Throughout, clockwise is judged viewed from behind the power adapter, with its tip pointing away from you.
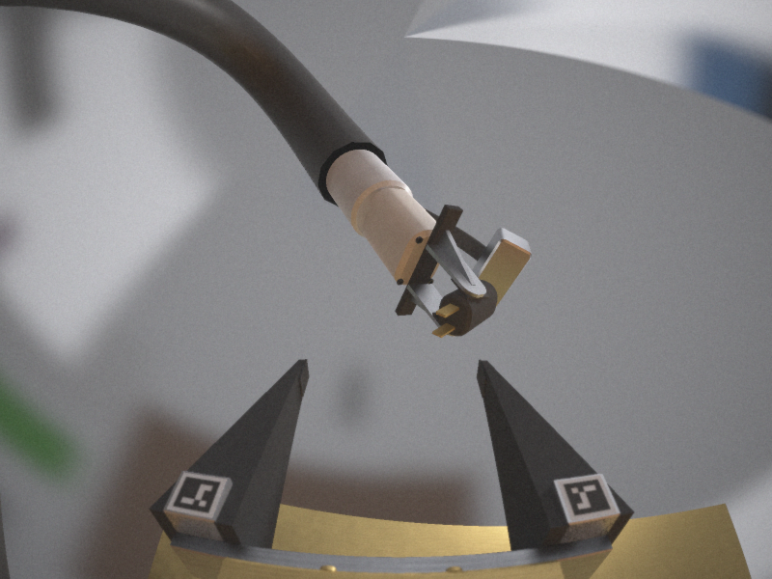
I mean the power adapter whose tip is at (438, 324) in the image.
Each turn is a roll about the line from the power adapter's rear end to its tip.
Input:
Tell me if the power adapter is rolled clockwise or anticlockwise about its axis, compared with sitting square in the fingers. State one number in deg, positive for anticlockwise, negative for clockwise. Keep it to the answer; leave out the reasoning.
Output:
-18
